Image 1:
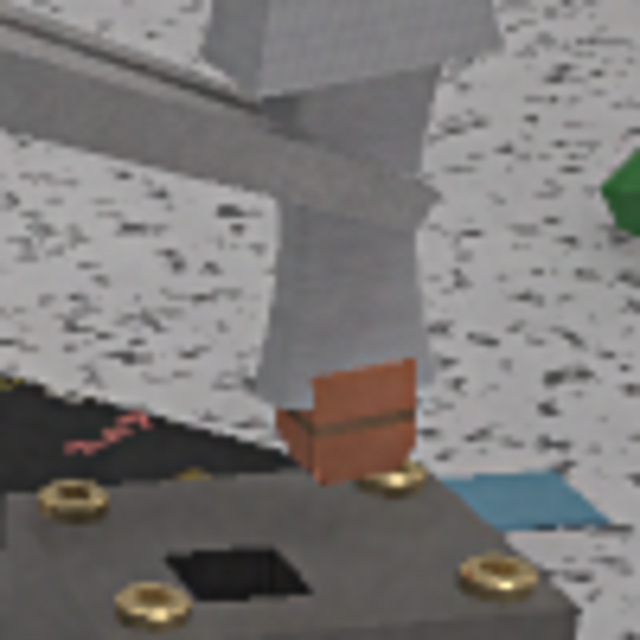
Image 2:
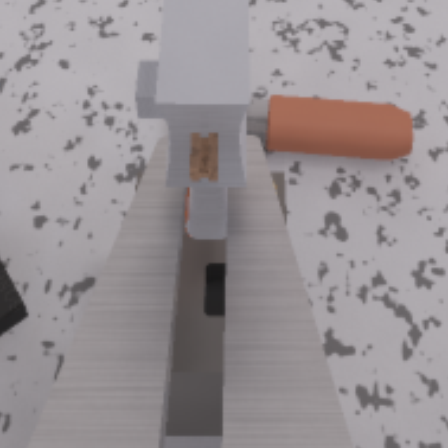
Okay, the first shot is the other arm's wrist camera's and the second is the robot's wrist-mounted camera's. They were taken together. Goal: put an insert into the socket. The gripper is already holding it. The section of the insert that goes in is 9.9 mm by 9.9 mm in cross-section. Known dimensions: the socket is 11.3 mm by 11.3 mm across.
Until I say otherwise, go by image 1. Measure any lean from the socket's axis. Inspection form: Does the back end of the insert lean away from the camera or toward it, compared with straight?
The back end leans 3° toward the camera.
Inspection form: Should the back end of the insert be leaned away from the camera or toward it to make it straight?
The back end should be leaned 3° away from the camera.
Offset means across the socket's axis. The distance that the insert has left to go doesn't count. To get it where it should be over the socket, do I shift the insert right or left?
left
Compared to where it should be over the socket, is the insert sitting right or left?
right
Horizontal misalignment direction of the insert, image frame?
right
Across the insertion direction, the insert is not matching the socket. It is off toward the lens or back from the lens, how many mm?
Back from the lens, 8.5 mm.
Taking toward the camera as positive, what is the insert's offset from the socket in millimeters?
-8.5 mm
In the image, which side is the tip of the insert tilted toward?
Right
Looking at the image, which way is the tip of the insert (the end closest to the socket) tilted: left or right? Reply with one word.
right
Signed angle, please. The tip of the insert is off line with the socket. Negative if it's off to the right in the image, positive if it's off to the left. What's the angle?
-6°
